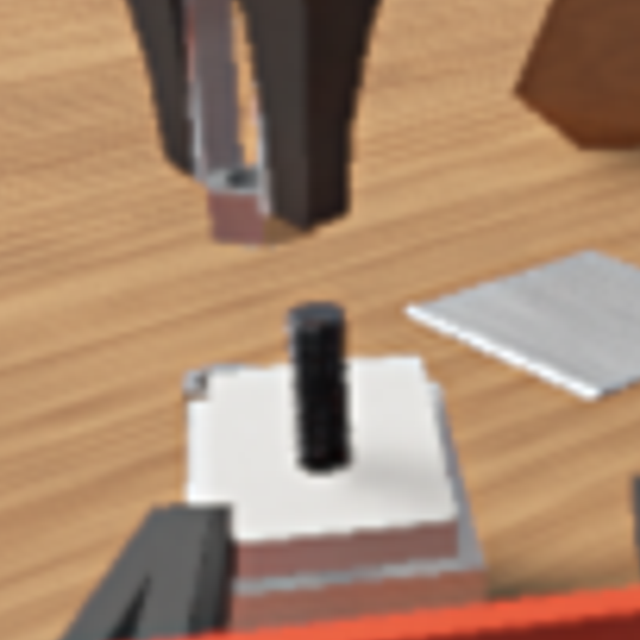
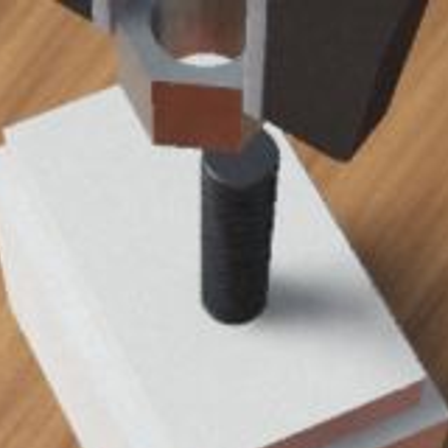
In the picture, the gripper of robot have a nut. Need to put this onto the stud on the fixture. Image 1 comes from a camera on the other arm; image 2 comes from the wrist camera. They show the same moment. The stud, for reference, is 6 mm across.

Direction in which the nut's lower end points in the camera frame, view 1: [-0.02, 0.96, 0.26]
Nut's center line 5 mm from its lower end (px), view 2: (204, 24)

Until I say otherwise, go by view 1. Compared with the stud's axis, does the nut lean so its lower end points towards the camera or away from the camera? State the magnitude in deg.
Towards, 1.8°
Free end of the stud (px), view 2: (240, 152)
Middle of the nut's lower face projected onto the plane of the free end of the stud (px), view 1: (269, 325)
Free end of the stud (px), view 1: (315, 311)
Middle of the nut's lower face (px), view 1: (263, 231)
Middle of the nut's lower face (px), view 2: (203, 94)

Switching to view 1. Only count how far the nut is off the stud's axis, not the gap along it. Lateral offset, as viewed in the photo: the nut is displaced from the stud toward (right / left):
Left

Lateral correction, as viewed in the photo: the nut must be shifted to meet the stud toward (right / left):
Right
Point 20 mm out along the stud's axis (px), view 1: (304, 110)
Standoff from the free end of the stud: 9.4 mm
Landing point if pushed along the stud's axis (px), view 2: (202, 200)

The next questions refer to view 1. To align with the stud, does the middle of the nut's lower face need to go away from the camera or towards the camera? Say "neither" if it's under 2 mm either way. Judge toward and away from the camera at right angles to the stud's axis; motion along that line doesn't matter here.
Away

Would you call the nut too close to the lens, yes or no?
Yes

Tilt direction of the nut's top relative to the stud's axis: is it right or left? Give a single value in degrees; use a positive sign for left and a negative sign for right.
-1.4
